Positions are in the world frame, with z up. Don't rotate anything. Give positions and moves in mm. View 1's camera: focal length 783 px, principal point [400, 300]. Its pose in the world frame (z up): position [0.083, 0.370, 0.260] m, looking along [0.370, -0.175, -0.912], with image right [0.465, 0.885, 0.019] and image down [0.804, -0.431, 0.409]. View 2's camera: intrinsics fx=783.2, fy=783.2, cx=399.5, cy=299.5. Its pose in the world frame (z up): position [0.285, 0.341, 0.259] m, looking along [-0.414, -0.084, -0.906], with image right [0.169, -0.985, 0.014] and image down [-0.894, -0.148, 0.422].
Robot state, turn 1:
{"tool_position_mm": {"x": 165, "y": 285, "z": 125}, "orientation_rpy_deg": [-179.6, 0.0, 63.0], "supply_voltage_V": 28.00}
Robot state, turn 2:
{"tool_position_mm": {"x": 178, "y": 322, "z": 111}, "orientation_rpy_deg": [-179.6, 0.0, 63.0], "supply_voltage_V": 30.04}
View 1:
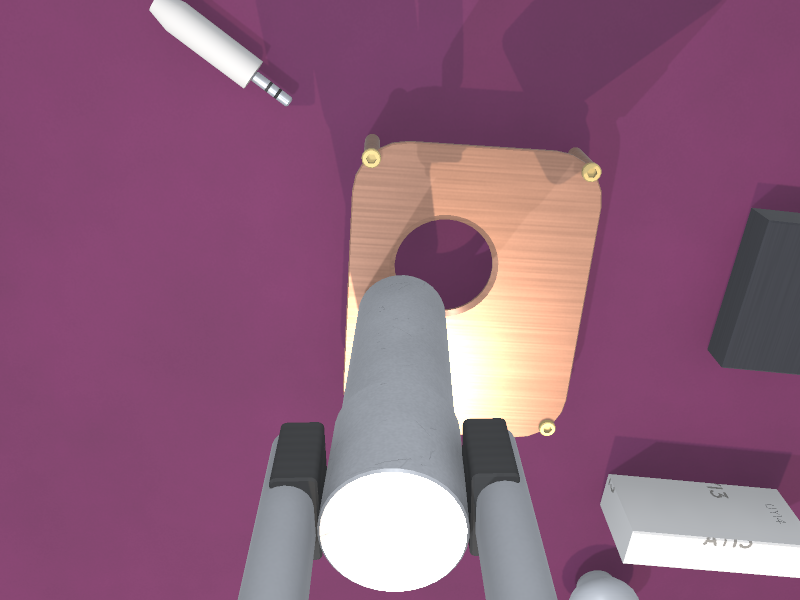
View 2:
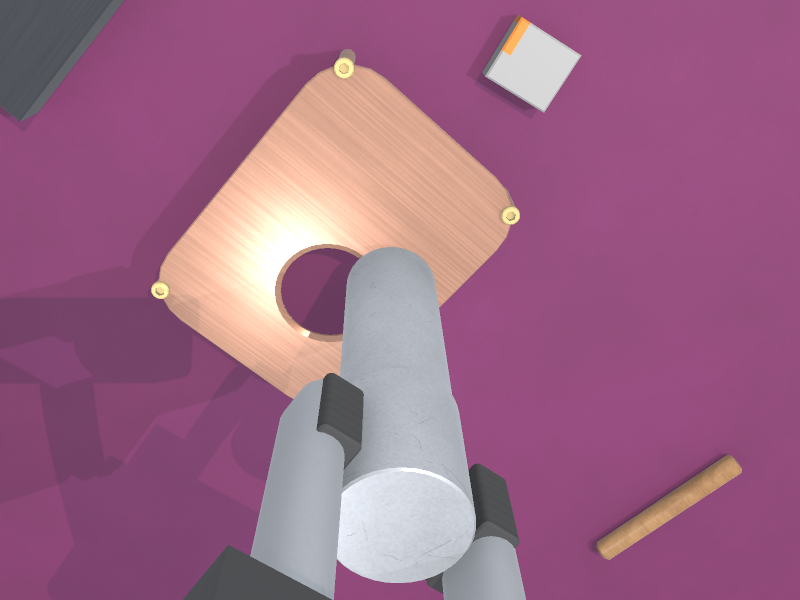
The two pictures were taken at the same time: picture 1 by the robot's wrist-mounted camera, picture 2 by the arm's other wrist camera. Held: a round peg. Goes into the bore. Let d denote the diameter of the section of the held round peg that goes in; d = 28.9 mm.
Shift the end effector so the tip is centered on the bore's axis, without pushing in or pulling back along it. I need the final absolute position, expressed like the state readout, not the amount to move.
{"x": 170, "y": 342, "z": 111}
